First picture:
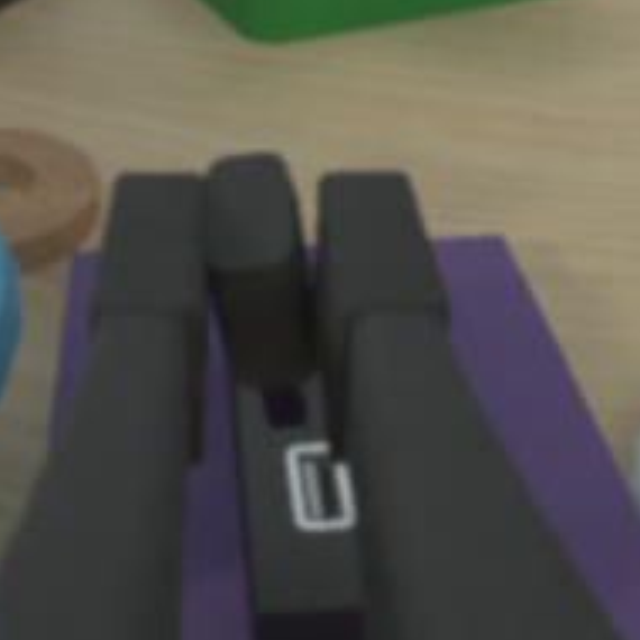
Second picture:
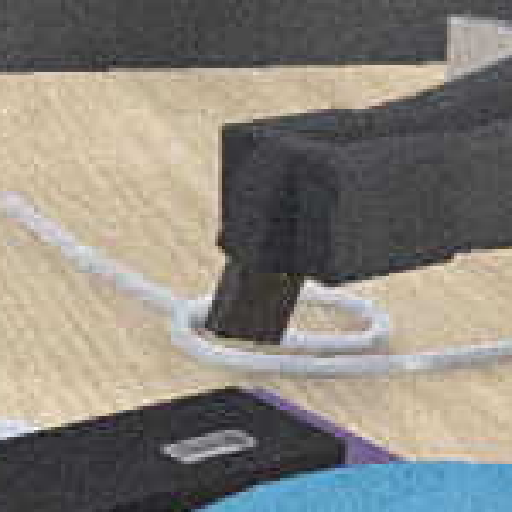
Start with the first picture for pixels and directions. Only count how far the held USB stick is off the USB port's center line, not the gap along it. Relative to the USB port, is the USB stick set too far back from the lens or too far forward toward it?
Too far forward toward the lens, 2 mm.
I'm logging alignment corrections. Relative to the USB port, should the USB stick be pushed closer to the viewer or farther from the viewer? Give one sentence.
It should be pushed farther from the viewer.
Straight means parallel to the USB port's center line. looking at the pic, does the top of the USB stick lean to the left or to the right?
left
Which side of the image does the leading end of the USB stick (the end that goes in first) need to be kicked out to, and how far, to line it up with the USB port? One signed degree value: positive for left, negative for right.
7°
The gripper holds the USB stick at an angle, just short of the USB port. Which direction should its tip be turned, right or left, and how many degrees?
Left, 7 degrees
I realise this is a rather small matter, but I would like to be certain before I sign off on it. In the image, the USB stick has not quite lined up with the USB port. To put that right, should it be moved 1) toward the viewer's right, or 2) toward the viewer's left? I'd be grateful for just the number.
1
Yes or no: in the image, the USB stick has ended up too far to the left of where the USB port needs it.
Yes
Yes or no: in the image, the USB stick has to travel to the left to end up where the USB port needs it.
No
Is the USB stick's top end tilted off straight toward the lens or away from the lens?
Toward the lens, 16 degrees.
